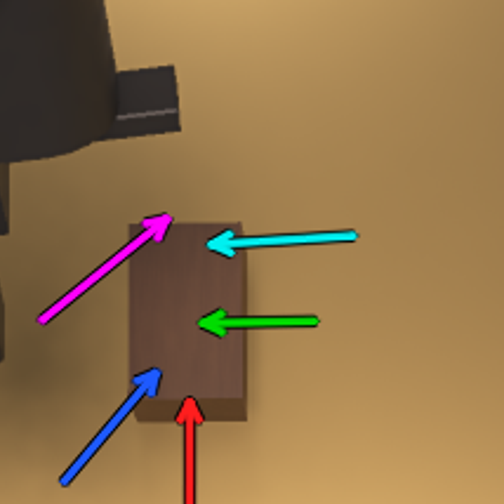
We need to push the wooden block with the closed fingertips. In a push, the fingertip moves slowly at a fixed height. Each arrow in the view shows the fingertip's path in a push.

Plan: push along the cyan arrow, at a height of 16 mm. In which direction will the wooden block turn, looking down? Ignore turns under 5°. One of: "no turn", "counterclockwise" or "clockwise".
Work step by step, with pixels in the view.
The push goes from (353, 235) to (211, 244).
In the view, it goes mostly left.
The center of mass is at (188, 323).
The push's line passes above the center of mass.
Pushing left, above the center of mass, turns it counterclockwise.
Answer: counterclockwise
